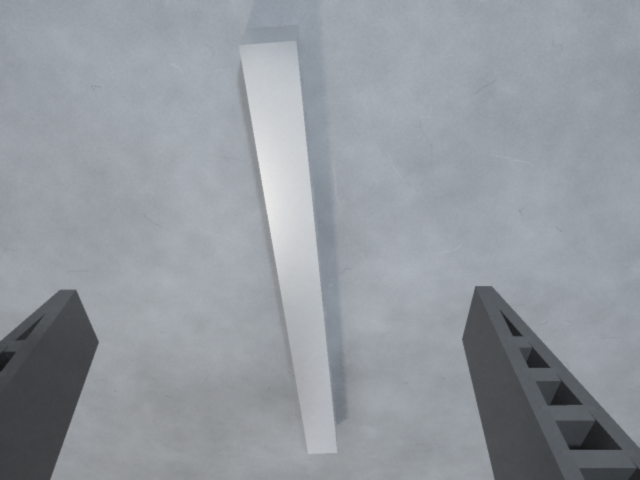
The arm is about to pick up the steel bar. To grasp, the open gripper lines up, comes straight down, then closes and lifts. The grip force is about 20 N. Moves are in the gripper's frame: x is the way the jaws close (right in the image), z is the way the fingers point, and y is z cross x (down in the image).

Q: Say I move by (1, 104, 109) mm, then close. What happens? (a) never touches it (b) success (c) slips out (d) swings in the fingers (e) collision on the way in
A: b

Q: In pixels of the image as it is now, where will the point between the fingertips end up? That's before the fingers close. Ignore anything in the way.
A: (306, 300)

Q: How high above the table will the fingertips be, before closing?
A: 9 mm

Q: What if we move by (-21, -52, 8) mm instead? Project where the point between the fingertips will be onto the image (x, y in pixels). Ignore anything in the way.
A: (129, 59)

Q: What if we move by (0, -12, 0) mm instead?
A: (273, 272)

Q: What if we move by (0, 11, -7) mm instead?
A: (278, 376)

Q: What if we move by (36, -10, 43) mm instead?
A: (419, 169)

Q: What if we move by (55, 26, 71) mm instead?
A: (447, 218)

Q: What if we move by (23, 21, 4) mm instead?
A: (376, 361)

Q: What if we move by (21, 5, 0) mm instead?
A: (375, 330)

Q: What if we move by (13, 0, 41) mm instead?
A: (333, 206)
